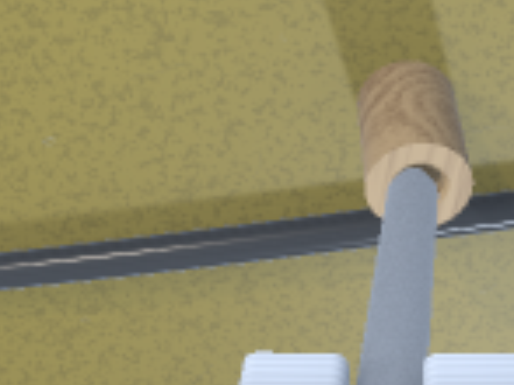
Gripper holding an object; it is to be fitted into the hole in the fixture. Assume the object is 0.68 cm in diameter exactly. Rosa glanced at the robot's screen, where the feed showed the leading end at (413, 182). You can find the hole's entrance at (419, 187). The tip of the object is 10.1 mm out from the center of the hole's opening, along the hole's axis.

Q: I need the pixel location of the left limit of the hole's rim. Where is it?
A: (395, 190)

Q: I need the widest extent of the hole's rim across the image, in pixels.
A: 49

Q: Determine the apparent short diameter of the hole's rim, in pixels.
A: 38

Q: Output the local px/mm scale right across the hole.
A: 6.8

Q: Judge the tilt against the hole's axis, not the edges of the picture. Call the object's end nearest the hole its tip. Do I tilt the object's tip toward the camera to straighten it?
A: Yes.

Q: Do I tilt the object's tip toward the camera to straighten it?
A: Yes.

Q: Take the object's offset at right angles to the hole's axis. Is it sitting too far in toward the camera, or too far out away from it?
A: Too far in toward the camera

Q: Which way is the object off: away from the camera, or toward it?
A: toward

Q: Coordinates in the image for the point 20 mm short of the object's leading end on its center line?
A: (406, 246)

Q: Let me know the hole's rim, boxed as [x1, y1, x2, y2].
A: [394, 167, 443, 206]

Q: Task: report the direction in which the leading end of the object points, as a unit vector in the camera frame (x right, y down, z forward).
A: [0.02, -0.30, 0.95]

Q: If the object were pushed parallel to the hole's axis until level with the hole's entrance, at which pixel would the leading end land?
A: (407, 139)
